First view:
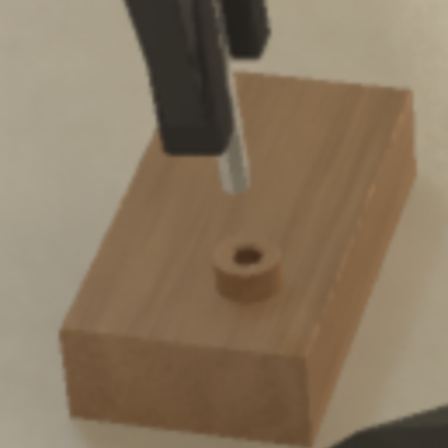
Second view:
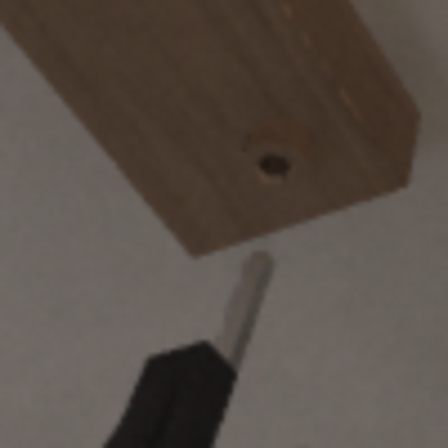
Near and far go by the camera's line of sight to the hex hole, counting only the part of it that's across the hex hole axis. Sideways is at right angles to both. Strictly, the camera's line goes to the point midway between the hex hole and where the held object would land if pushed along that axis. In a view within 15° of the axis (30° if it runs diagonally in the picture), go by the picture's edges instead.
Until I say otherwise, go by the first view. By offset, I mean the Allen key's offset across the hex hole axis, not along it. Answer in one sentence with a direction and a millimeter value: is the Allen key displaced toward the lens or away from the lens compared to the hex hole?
It is displaced 2.3 mm toward the lens.
